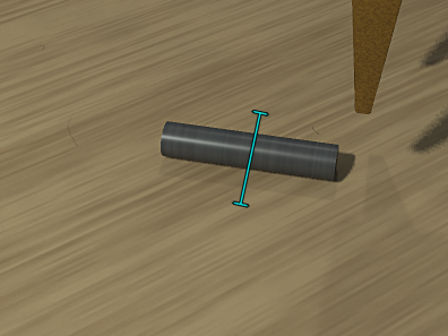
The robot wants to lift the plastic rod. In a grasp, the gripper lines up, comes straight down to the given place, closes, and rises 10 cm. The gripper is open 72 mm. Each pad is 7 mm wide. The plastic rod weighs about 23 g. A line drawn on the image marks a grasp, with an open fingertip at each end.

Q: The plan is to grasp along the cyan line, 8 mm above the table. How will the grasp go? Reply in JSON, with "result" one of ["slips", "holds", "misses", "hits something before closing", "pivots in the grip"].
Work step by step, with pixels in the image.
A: Open fingertips: (240, 204) and (260, 112)
Way in: clear.
The fingers overlap it by 11 mm from their tips.
Width at the pads: 18 mm
Once gripped, the pads press on it head-on.
Weight: about 23 g
Center of mass: (249, 150), 1 mm horizontally from the middle of where it's gripped
The pads can hold that.
Answer: {"result": "holds"}
